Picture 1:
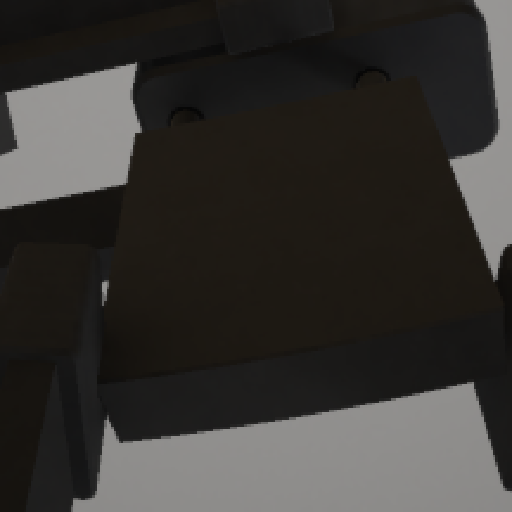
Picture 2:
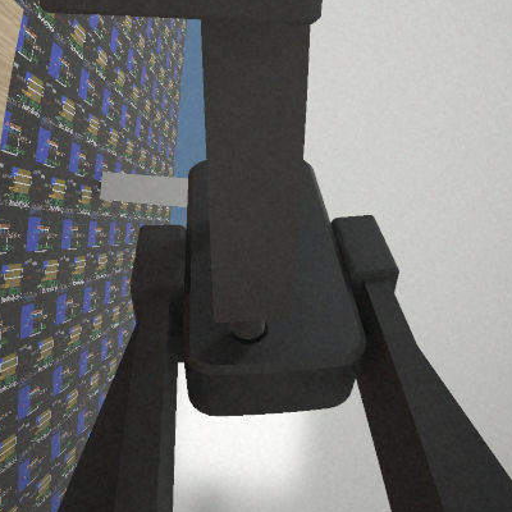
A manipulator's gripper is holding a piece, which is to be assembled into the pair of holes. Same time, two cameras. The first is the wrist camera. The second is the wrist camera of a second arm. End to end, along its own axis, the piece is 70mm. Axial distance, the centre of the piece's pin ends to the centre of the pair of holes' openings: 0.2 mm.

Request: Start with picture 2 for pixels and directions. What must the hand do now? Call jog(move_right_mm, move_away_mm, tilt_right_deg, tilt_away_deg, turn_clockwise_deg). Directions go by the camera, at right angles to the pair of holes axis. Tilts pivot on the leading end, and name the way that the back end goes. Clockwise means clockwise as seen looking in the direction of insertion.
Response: jog(0.0, 0.0, 0, 0, 0)

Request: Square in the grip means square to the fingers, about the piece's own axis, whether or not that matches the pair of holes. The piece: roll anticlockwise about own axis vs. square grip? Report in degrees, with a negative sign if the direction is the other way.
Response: +14
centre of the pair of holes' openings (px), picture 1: (278, 103)
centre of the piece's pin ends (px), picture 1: (278, 103)
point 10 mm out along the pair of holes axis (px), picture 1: (281, 131)
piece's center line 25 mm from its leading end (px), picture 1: (285, 179)
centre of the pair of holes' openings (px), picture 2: (242, 262)
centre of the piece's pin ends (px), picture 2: (241, 262)
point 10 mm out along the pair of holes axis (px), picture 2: (242, 224)
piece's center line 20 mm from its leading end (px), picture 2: (242, 179)
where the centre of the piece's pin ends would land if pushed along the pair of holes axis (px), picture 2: (241, 262)
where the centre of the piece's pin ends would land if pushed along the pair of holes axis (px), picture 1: (278, 103)
